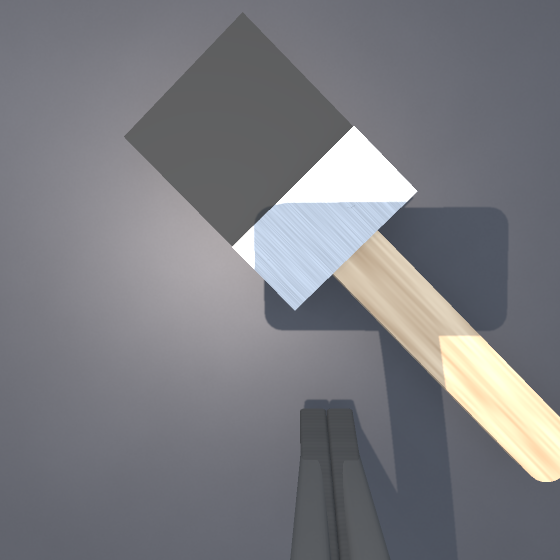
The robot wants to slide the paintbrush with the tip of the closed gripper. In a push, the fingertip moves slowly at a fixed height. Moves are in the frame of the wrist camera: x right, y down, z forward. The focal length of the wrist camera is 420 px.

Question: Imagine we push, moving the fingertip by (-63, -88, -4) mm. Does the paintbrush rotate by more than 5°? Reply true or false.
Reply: false

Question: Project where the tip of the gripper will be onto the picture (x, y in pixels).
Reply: (117, 128)

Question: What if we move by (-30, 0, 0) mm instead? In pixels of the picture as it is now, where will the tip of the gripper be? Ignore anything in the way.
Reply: (227, 417)
